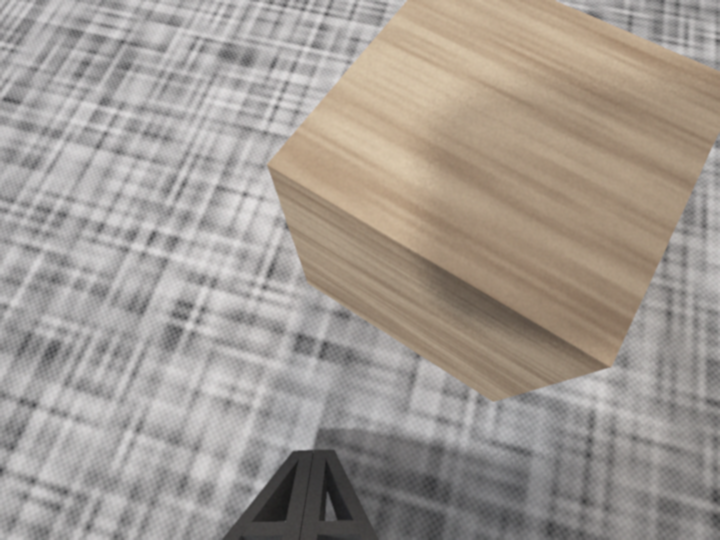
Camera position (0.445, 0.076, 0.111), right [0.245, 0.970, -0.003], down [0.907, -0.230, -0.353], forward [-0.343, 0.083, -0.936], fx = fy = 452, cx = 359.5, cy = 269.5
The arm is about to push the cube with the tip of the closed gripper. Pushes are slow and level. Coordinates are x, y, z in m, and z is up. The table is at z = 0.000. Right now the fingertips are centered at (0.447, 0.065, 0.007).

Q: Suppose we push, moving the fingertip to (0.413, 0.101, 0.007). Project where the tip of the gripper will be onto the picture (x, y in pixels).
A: (432, 280)

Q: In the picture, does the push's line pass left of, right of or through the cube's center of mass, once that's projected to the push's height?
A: Through it

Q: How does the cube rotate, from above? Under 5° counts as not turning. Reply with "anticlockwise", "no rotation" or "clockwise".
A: no rotation

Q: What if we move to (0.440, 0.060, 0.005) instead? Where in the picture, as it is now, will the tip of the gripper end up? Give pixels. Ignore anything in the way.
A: (288, 436)
